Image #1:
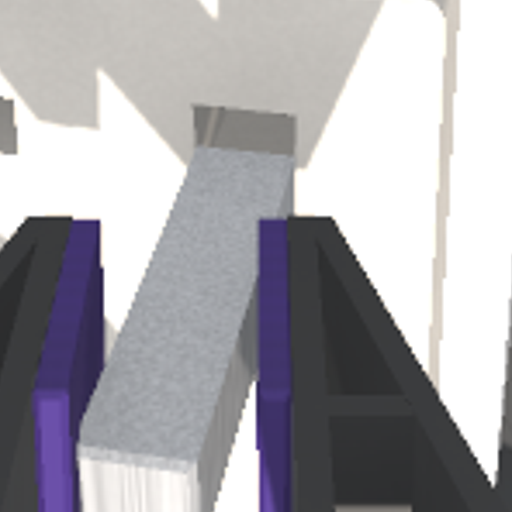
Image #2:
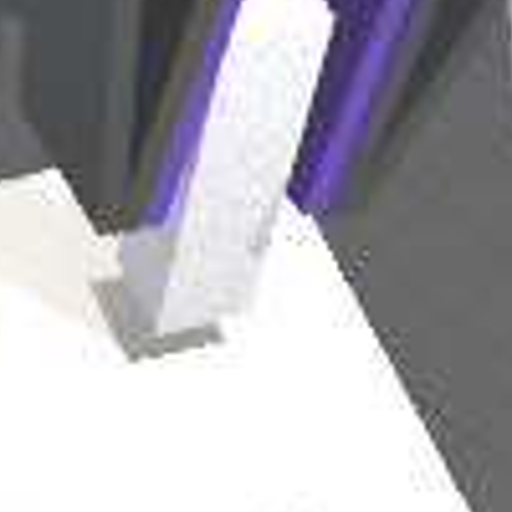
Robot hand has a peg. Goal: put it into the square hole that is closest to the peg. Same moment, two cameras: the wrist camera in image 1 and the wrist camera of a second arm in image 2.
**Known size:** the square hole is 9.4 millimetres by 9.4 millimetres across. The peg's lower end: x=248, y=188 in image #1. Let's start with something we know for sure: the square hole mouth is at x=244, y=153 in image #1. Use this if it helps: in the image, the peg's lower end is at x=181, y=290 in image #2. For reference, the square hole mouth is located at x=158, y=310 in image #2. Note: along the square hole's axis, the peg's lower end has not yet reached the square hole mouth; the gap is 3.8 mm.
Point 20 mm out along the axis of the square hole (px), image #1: x=191, y=295
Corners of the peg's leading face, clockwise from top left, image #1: x=205, y=148, x=290, y=157, x=290, y=227, x=207, y=217
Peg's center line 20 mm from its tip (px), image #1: x=195, y=337
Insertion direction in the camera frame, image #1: [0.20, -0.44, 0.88]
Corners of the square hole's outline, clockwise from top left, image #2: x=90, y=281, x=188, y=260, x=227, y=340, x=128, y=363
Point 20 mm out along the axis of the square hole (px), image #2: x=194, y=161
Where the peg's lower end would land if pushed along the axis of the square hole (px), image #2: x=175, y=316
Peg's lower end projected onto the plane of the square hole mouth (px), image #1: x=256, y=163
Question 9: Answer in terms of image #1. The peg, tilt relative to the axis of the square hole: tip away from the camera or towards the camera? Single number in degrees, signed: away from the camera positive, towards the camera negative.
0
